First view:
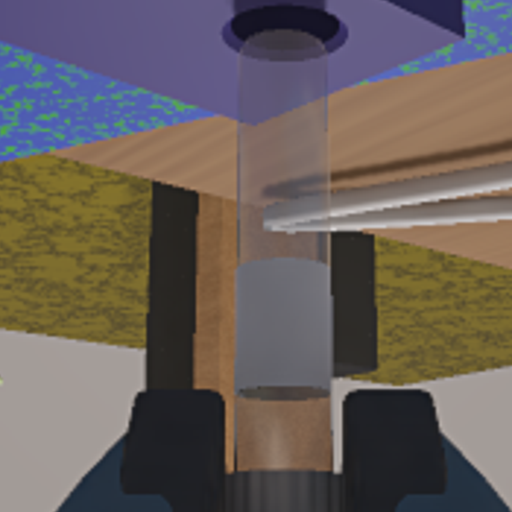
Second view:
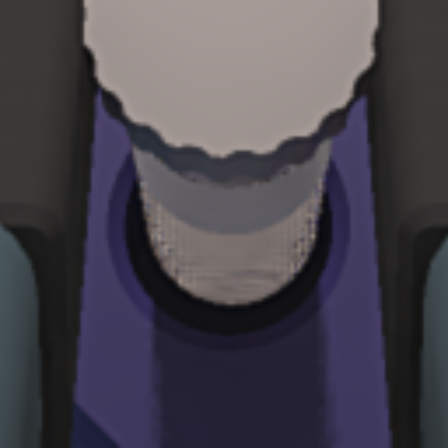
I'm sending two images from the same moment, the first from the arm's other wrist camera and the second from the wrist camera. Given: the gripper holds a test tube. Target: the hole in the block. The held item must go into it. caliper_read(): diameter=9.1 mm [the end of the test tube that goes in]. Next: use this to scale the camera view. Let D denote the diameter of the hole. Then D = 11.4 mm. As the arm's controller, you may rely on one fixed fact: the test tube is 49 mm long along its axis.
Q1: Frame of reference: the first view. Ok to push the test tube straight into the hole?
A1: Yes. It's lined up and straight, so slide it straight in.
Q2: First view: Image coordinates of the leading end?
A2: [283, 47]
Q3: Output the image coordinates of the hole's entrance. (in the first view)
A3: [285, 34]
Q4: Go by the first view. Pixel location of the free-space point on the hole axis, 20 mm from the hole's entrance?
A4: [285, 218]
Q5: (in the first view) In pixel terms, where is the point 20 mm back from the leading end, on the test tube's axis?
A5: [283, 232]
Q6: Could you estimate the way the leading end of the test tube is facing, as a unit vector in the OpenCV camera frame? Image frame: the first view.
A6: [0.00, -0.95, 0.32]
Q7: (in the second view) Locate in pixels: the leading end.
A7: [232, 217]
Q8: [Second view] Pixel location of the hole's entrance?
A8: [228, 223]
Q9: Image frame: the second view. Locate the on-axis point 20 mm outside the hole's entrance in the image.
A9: [228, 153]
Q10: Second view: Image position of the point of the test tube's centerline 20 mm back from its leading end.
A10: [231, 146]
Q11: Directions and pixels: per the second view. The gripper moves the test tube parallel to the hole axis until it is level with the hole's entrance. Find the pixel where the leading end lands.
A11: [232, 222]
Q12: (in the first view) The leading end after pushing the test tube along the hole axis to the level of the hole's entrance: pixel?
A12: [283, 34]
